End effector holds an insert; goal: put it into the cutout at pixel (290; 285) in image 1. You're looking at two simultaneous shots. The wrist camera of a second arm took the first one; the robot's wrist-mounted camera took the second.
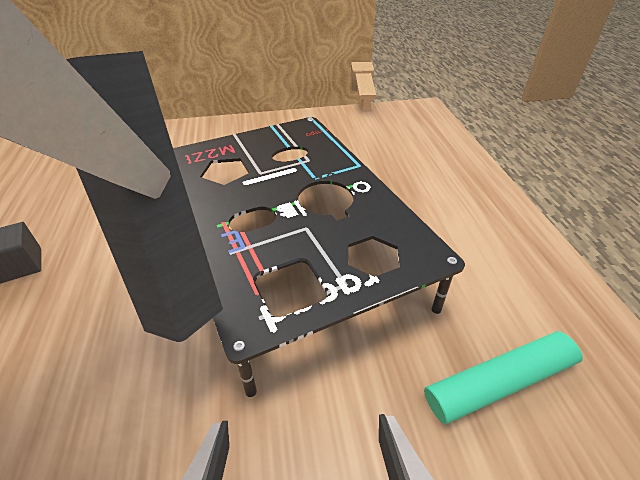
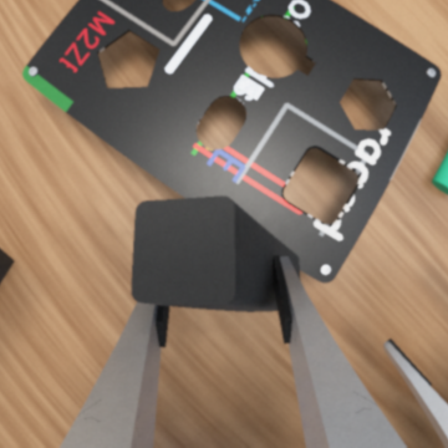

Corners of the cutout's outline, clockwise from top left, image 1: (252, 275), (305, 257), (330, 296), (273, 318)
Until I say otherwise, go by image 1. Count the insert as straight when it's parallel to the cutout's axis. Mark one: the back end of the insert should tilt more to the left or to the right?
right
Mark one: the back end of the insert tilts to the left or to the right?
left
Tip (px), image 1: (184, 318)
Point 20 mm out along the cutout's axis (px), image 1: (287, 252)
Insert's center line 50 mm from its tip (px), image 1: (138, 193)
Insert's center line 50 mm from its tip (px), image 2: (235, 270)
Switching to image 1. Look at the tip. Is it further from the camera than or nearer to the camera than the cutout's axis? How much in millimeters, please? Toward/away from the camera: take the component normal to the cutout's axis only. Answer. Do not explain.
Nearer, 9 mm
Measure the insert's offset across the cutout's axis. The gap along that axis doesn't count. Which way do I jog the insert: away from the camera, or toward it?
away
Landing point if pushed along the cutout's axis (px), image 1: (187, 328)
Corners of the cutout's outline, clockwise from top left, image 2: (311, 143), (362, 175), (332, 228), (279, 195)
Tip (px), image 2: (271, 283)
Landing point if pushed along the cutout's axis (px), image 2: (269, 281)
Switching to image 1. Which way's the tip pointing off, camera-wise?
Toward the camera.
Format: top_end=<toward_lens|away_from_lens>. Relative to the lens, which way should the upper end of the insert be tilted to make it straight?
top_end=toward_lens
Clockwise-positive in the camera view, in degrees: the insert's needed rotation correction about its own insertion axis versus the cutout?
35°
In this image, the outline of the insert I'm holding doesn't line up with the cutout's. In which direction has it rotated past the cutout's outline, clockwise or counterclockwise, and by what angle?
Counterclockwise, 35°.
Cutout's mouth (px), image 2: (322, 185)
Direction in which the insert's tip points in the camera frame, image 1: [0.16, 0.90, 0.41]
